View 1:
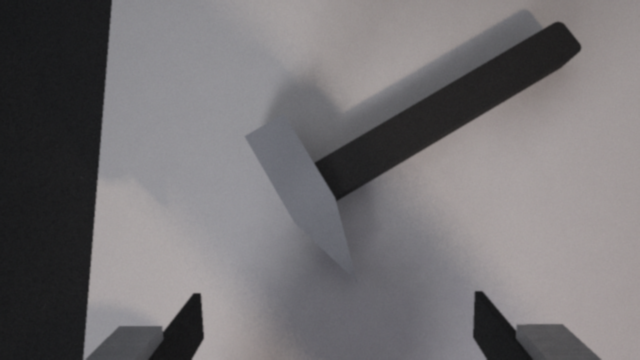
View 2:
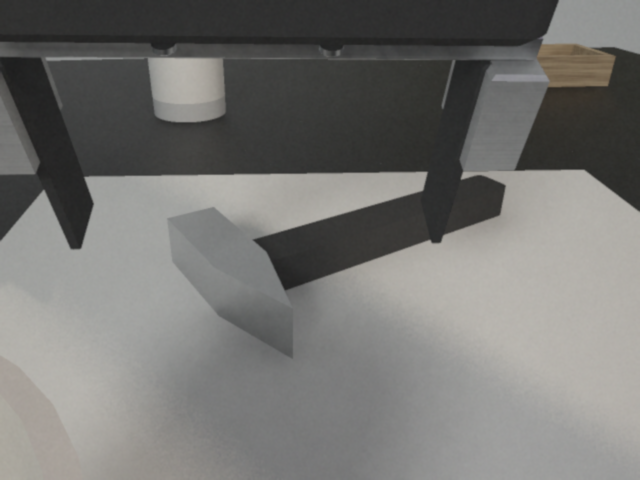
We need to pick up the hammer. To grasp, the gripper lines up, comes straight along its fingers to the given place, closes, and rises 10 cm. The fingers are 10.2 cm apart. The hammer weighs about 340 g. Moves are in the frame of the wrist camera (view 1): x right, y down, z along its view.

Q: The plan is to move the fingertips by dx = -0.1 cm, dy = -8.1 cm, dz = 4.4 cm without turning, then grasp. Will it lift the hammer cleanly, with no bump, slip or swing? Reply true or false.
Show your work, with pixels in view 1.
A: Open fingertips: [226, 120] and [438, 115]
Their height above the table: 3.5 cm
Way in: clear.
Between the pads: nothing. They close 0.9 cm short of it.
Answer: false
